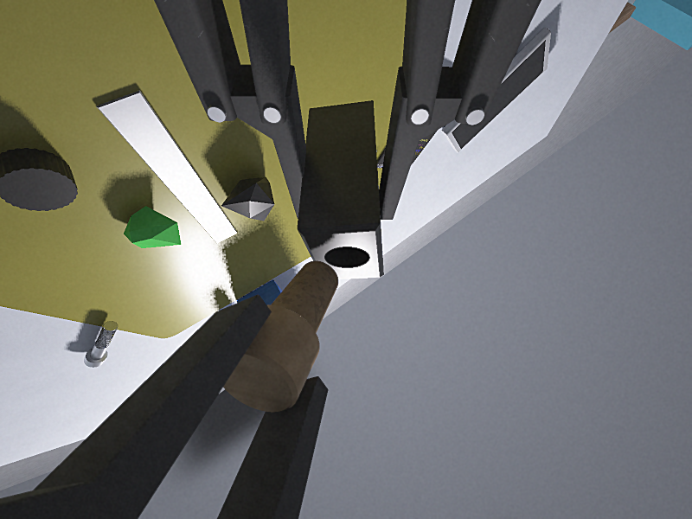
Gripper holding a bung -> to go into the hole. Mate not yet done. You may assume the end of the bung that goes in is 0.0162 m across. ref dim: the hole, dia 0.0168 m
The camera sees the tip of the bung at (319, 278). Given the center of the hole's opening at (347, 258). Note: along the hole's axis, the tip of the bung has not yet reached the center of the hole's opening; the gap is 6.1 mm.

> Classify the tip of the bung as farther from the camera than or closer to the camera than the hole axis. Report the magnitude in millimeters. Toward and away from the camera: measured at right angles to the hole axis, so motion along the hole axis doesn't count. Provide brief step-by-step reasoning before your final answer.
Tip at (319, 278), hole at (347, 258)
Gap along the axis ≈ 6.1 mm
Pushed straight in, it lands at (320, 263)
Its miss has a component of 6.3 px farther from the camera
Scale that way ≈ 1.25 px/mm
Offset = 6.3 / 1.25 = 5.0 mm
Answer: 5.0 mm farther

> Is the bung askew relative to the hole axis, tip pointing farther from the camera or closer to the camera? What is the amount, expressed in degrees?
30 degrees farther

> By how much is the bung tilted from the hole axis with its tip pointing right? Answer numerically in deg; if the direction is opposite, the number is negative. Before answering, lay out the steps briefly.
Tip at (319, 278)
30 mm back along its center line: (283, 335)
If it were straight, that would be at (314, 362)
The difference has a component of 28.8 px left
At about 3.3 px/mm, that's 28.8 / 3.3 = 8.7 mm
Its rear end leans asin(8.7 / 30) = 17° that way, so its tip points right
Answer: 17

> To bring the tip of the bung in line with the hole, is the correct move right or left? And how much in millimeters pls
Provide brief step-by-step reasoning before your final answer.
Tip at (319, 278), hole at (347, 258)
Gap along the axis ≈ 6.1 mm
Pushed straight in, it lands at (320, 263)
Its miss has a component of 26.7 px left
Scale that way ≈ 2.68 px/mm
Offset = 26.7 / 2.68 = 10.0 mm
Answer: 10.0 mm right
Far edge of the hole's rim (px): (346, 268)
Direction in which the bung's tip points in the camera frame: [0.27, -0.49, 0.83]
